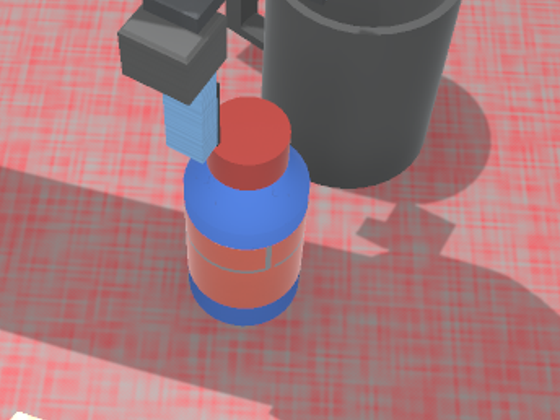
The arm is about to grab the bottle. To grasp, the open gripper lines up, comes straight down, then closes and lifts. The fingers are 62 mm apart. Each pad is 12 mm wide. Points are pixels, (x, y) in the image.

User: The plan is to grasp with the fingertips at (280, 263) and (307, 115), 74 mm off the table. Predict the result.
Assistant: It slips out of the fingers as they lift.
